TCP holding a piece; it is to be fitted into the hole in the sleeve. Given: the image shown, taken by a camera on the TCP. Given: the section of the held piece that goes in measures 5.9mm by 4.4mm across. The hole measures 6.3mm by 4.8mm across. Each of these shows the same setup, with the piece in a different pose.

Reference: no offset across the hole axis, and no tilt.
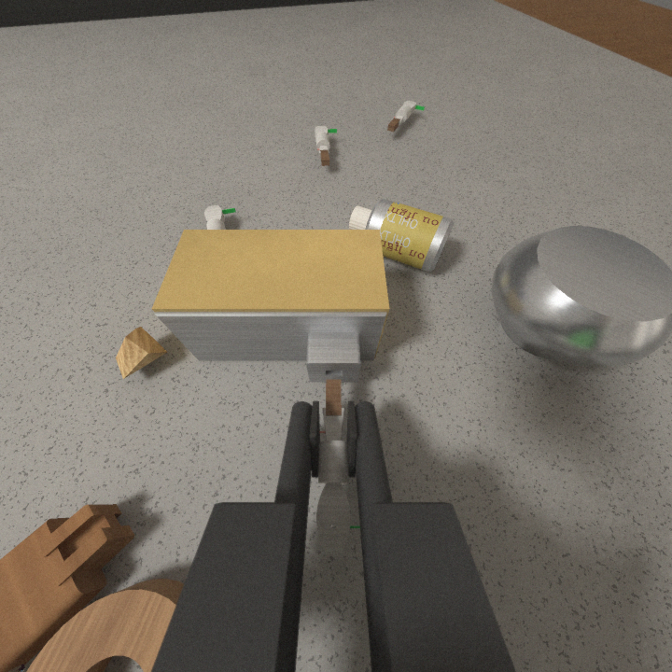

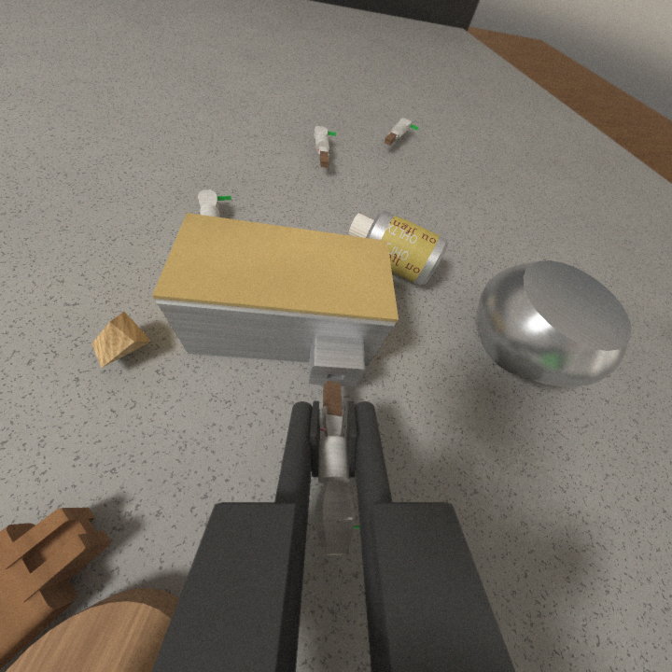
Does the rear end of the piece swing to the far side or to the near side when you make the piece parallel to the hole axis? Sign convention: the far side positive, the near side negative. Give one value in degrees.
10
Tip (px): [331, 384]

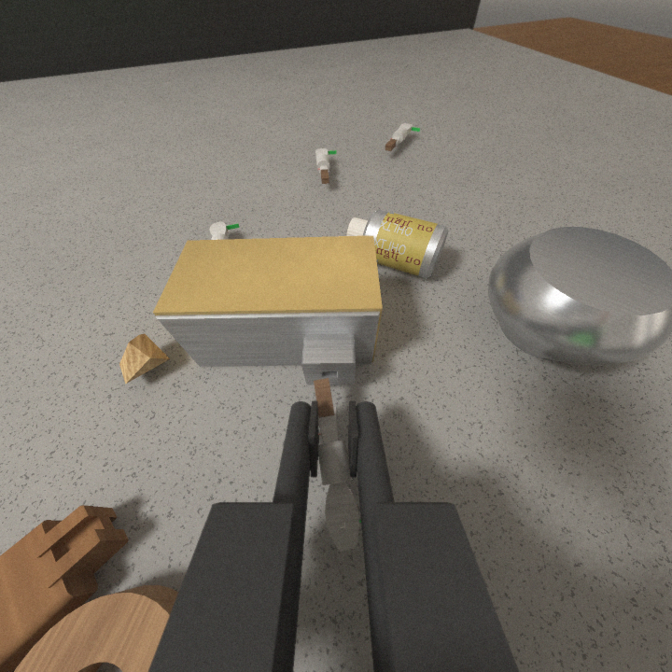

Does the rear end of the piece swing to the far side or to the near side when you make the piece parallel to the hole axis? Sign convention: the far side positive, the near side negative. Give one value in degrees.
-10
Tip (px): [321, 380]

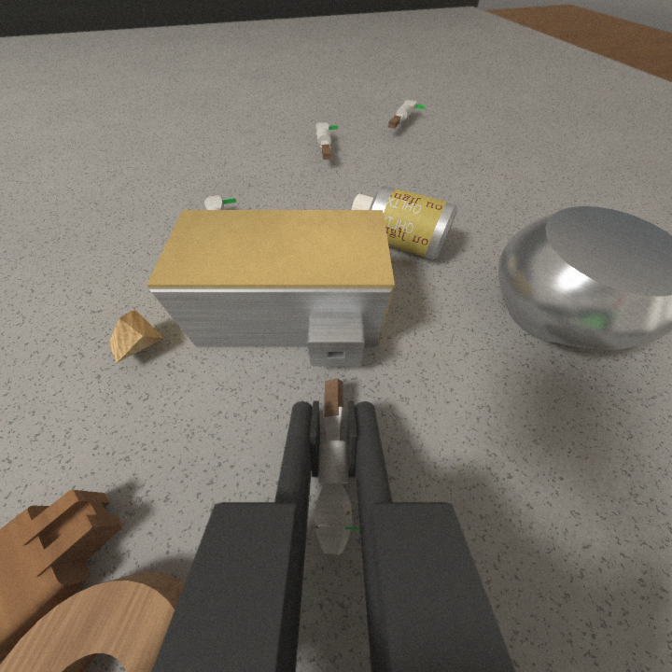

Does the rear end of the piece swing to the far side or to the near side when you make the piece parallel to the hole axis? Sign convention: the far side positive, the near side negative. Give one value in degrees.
-3
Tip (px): [333, 381]

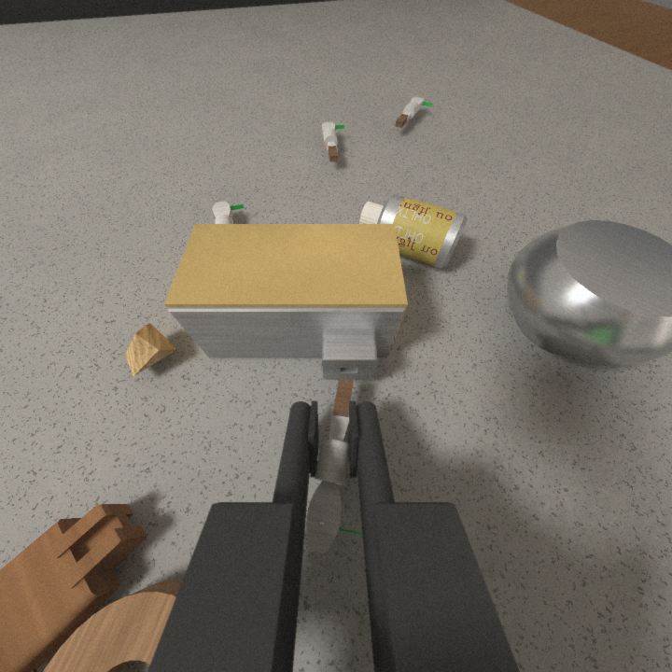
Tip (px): [346, 381]

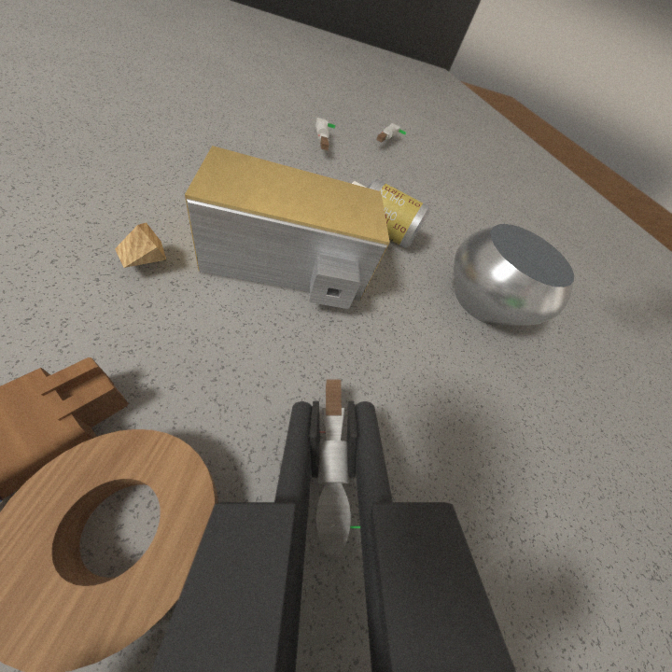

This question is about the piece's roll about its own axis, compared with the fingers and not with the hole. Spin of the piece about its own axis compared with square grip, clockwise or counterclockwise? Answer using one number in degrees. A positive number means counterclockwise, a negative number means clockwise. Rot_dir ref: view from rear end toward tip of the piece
0

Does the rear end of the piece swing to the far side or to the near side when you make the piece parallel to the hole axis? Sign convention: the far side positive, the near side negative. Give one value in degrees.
-4
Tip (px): [333, 381]
